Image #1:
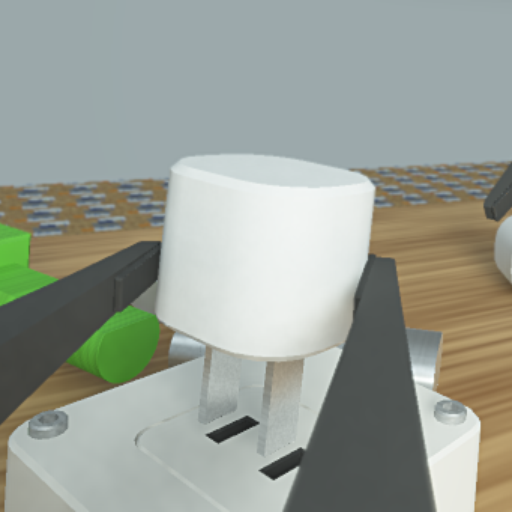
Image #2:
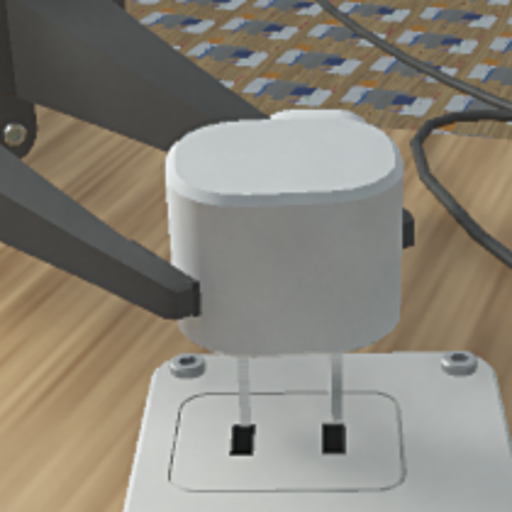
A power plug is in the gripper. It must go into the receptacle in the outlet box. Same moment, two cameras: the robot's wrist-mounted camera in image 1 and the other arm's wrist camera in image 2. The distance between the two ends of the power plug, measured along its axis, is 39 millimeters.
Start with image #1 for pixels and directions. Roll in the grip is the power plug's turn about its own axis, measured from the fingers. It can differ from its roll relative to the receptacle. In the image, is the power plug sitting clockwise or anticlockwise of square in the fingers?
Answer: clockwise
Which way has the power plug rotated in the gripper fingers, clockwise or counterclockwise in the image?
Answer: Clockwise
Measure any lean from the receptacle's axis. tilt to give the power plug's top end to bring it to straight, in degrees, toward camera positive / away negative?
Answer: +2°
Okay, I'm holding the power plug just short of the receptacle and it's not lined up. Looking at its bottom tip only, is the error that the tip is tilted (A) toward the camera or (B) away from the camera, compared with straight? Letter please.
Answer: A
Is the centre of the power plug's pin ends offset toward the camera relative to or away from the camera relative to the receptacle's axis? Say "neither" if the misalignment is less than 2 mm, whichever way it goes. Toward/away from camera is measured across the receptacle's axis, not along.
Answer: neither
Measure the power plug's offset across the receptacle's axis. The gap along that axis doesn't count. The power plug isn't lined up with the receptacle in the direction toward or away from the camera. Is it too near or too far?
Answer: Too near
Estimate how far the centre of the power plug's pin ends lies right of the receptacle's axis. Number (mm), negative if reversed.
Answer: -2
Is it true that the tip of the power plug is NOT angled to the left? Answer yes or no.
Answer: no
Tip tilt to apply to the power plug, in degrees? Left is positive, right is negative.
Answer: -2°
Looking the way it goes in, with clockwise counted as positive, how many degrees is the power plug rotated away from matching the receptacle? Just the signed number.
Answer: -4
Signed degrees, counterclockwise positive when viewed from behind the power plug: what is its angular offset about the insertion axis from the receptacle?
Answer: +4
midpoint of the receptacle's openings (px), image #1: (259, 445)
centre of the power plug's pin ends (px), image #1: (245, 432)
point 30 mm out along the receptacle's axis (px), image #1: (272, 249)
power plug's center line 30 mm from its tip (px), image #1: (267, 231)
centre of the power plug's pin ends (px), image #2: (290, 411)
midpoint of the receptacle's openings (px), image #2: (288, 439)
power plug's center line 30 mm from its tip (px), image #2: (285, 220)
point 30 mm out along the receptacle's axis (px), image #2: (283, 243)
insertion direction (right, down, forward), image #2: [0.02, 0.88, 0.48]
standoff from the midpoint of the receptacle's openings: 3 mm
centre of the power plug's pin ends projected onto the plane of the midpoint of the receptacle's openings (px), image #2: (291, 429)
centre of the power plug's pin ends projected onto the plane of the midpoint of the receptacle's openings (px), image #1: (244, 451)
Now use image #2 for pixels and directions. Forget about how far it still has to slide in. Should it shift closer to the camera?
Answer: Yes
